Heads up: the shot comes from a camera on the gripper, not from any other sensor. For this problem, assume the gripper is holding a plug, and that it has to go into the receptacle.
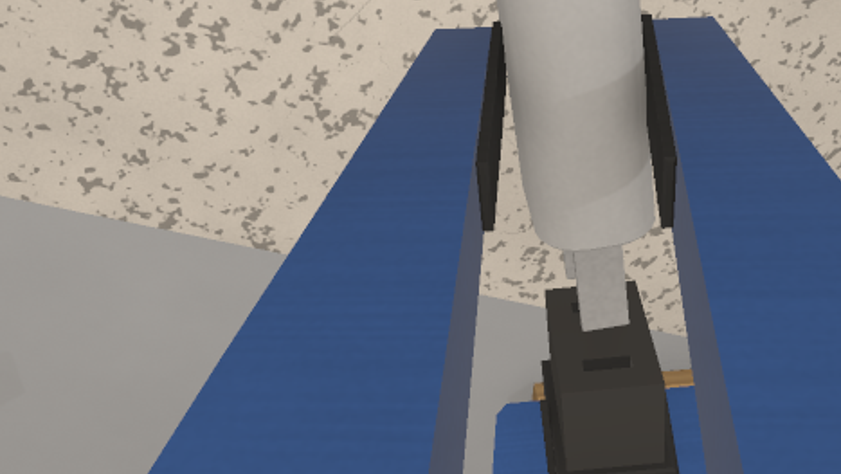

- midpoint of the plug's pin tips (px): (596, 299)
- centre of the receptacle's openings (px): (600, 333)
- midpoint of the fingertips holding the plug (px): (571, 48)
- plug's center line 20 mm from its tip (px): (582, 176)
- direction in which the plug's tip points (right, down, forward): [0.16, 0.88, 0.45]
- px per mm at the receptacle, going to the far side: 4.6
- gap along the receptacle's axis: 10.6 mm
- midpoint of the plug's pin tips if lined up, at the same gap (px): (598, 280)
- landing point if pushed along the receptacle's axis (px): (598, 353)
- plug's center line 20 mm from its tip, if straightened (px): (591, 184)

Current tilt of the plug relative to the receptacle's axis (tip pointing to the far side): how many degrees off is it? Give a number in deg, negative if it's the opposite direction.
-6

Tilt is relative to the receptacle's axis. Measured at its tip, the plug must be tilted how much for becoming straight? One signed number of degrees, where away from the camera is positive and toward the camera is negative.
+6°

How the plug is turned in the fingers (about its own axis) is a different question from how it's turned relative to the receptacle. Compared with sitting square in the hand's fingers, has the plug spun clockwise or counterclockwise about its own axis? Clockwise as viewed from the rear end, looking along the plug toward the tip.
counterclockwise

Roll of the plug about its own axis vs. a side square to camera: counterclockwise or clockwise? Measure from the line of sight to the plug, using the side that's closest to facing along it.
counterclockwise

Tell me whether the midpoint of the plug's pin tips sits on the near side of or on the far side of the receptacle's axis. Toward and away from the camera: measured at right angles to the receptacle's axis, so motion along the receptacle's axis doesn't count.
near side

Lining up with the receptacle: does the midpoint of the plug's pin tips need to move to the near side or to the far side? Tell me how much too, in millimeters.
far side, 4.3 mm

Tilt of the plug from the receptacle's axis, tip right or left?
right

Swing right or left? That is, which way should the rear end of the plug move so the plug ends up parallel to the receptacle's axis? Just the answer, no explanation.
right

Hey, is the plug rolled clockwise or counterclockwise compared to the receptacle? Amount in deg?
counterclockwise, 3°

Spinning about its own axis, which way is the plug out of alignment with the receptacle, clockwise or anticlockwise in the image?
It's out anticlockwise.
